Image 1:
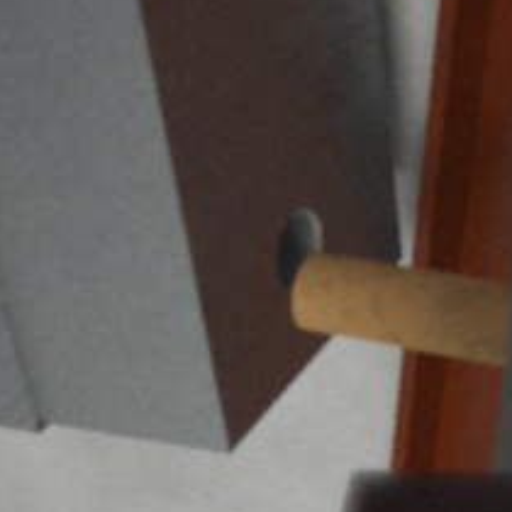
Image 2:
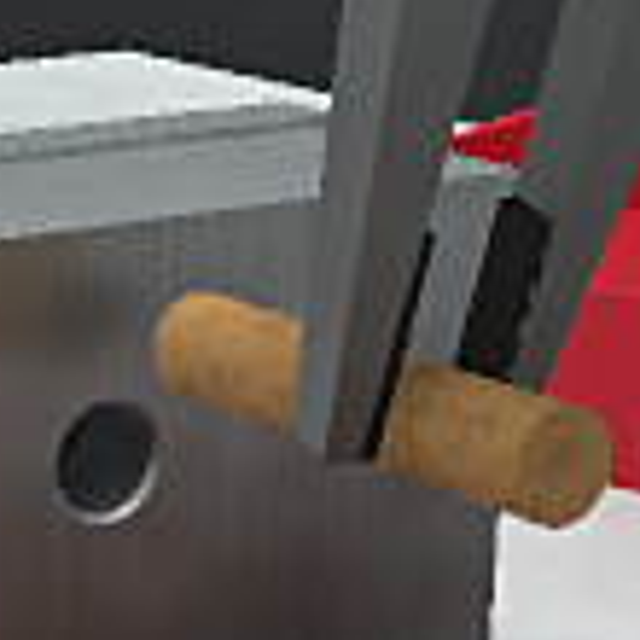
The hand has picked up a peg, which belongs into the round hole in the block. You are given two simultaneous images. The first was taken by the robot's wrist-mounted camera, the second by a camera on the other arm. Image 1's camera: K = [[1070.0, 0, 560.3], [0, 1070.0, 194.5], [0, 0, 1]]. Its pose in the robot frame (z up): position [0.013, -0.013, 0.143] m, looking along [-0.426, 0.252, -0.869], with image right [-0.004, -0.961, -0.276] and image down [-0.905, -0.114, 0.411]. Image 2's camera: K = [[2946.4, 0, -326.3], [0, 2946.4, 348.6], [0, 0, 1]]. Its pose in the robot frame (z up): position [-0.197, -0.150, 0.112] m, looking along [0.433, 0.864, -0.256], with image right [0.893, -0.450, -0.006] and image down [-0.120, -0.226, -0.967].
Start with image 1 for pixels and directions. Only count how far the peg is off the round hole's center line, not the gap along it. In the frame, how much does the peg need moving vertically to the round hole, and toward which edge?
4.4 mm, toward the top edge
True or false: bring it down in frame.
False
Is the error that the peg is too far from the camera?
No
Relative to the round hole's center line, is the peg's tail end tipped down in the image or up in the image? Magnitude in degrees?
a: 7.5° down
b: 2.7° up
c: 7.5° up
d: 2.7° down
d
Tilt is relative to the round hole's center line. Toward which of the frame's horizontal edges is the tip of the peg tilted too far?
Toward the top edge
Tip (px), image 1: (312, 290)
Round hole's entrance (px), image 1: (300, 252)
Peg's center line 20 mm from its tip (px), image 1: (474, 318)
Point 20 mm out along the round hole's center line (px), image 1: (446, 268)
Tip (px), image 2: (197, 344)
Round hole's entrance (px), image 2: (109, 461)
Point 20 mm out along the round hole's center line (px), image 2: (256, 524)
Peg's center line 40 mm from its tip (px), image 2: (527, 455)
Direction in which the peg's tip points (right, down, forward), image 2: [-0.44, -0.20, 0.87]
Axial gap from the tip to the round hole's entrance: 8.6 mm
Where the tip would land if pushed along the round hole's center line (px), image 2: (135, 322)
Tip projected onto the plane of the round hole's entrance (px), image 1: (246, 282)
